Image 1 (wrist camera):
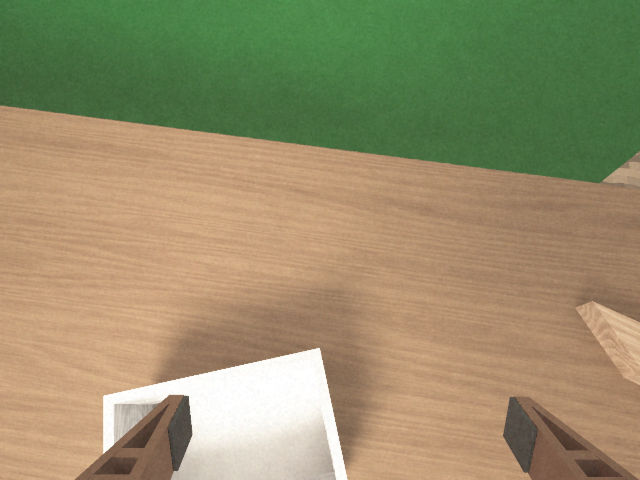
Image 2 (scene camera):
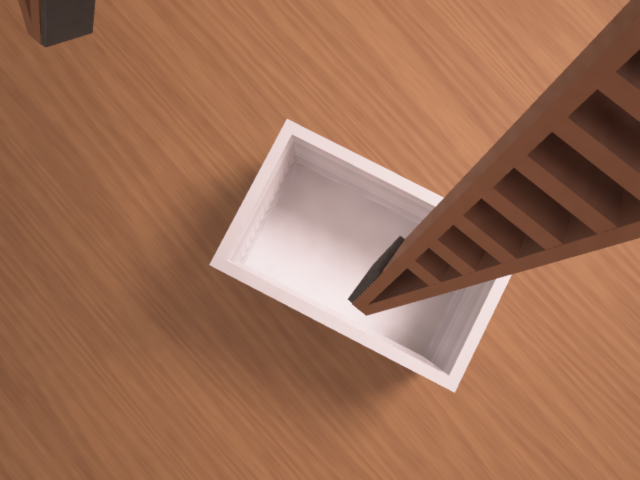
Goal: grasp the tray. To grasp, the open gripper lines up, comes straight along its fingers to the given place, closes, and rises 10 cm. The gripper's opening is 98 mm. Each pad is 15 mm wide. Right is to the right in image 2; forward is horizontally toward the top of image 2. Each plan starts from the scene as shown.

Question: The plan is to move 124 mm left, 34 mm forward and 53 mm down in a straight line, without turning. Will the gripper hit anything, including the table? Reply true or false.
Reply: false

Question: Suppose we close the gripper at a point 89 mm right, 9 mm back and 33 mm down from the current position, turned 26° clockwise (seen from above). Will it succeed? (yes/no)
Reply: no

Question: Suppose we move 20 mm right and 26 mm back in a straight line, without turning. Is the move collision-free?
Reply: Yes.

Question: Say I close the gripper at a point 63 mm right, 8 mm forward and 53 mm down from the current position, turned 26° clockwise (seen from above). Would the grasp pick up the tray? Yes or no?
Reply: No

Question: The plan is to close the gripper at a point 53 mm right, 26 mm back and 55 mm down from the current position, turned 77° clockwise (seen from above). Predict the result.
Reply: It's held firmly, and lifts cleanly.

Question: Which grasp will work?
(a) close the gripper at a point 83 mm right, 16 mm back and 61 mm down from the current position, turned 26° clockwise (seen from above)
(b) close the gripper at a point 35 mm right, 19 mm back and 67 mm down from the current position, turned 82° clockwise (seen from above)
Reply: (b)

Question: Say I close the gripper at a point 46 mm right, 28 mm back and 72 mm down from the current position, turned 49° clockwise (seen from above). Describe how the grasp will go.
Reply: It's held firmly, and lifts cleanly.

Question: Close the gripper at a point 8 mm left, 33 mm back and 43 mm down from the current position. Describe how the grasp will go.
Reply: It slips out as the fingers close.

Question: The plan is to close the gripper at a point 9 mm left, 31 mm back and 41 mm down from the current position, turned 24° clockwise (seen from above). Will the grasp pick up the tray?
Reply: No

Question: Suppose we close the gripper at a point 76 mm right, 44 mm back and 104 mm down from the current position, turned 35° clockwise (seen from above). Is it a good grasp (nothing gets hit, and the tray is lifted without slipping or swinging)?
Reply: No

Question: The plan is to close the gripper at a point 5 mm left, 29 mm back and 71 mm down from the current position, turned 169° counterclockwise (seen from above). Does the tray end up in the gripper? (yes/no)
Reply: no
